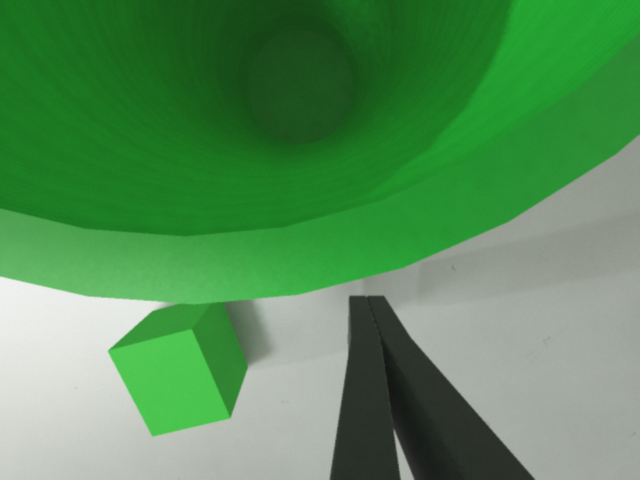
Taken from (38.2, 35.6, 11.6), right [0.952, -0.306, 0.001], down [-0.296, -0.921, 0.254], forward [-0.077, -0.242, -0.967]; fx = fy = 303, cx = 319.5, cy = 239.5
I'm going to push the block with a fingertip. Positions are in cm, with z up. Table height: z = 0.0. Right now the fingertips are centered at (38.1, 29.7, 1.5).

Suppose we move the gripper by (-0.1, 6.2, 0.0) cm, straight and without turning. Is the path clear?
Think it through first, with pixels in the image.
Path of the gripper's tip: (365, 318) to (312, 153)
Height above the table: 1.5 cm to 1.5 cm
After 4.1 cm, a finger hits the cup at (86, 291).
Answer: No
